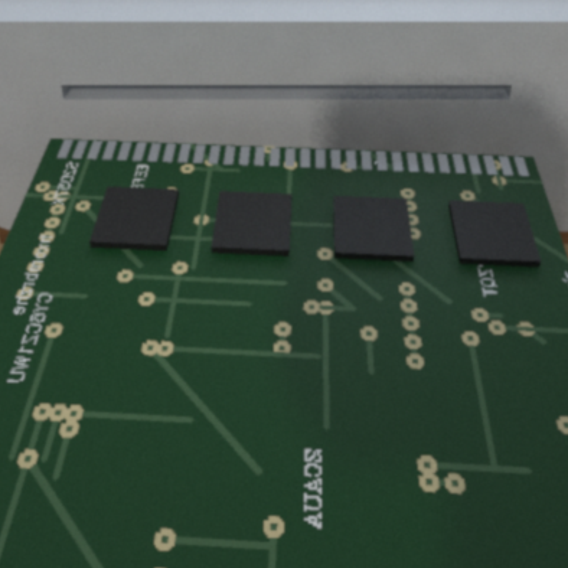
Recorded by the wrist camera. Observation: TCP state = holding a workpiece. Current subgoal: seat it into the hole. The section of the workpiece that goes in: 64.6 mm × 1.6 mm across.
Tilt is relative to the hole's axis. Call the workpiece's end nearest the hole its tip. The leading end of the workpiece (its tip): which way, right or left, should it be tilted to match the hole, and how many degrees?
Left, 3°
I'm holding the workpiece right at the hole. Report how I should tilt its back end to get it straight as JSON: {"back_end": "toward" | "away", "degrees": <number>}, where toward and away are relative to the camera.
{"back_end": "toward", "degrees": 2}
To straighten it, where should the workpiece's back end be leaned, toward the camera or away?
It should be leaned toward the camera.
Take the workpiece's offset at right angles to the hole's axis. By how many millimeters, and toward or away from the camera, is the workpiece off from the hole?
1.6 mm away from the camera.
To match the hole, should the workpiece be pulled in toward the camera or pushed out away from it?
Pulled in
